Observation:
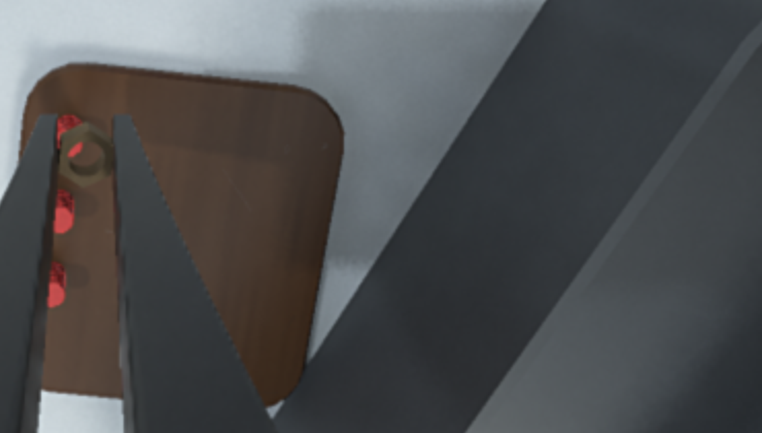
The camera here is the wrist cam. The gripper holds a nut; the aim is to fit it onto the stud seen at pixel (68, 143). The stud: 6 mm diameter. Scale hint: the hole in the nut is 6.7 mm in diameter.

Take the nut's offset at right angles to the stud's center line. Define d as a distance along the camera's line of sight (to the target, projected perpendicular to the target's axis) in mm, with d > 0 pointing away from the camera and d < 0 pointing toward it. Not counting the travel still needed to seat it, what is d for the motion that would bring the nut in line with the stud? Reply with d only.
5.0
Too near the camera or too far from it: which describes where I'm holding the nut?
Too near the camera.
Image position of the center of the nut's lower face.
(83, 149)
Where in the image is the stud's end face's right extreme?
(82, 143)
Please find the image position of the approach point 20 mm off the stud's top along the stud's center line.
(65, 182)
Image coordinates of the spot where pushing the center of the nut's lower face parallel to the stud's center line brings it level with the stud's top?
(84, 120)
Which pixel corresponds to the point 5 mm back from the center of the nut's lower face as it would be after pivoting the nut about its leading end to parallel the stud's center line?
(83, 159)
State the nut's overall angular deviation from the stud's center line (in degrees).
6 degrees
